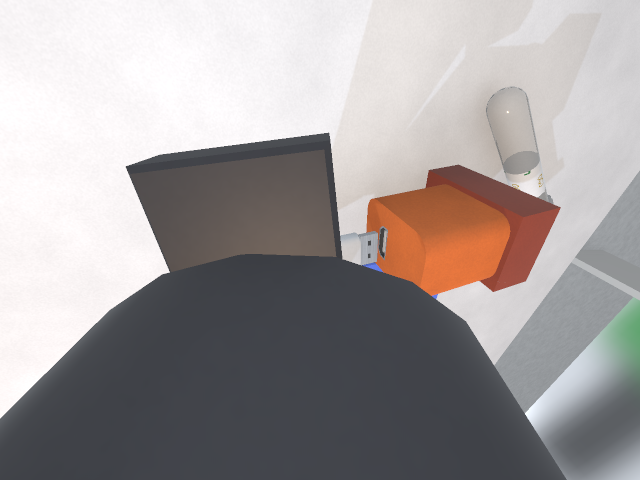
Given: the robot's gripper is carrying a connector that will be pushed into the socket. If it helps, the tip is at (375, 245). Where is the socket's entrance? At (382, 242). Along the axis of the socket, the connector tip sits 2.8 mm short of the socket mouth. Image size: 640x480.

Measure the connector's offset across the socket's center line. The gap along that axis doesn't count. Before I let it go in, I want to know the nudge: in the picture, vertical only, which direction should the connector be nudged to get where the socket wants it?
Up
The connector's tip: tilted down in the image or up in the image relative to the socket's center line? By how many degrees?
1° down
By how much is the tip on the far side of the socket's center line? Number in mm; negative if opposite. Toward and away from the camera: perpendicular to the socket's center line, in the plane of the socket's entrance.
2.1
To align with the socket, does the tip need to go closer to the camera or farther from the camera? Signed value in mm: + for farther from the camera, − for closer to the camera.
-2.1
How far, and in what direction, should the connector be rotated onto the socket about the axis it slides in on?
8 degrees clockwise
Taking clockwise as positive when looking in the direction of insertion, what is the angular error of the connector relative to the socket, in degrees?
-8°
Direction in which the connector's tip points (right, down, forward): [0.93, -0.19, 0.30]
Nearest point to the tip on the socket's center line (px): (376, 243)
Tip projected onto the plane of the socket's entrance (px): (380, 244)
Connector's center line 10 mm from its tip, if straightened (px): (354, 250)
